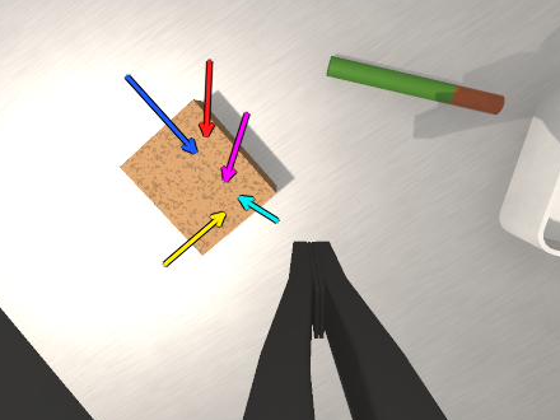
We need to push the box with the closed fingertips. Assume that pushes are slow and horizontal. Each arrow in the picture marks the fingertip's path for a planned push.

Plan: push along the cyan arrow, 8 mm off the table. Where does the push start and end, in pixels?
From [276, 220] to [241, 198]

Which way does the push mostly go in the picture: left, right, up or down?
left

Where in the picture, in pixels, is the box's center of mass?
[202, 177]

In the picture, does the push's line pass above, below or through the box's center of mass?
Through it

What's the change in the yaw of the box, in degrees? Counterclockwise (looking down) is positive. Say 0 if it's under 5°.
0
